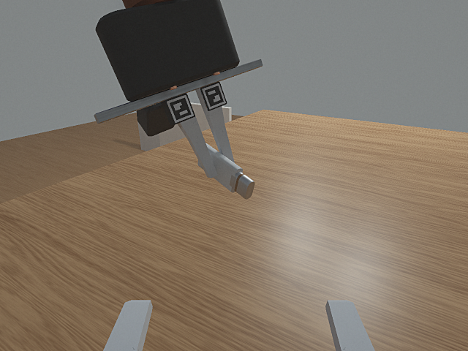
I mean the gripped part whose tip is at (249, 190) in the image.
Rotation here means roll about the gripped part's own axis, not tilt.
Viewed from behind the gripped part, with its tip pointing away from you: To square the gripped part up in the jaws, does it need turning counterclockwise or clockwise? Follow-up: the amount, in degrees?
17 degrees clockwise
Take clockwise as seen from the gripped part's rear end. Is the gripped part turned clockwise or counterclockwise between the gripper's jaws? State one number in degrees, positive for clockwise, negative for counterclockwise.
-17
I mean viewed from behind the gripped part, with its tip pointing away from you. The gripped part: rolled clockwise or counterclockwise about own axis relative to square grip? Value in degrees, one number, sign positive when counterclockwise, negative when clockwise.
17
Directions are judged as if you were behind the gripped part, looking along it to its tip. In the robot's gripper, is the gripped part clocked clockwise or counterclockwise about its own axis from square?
counterclockwise
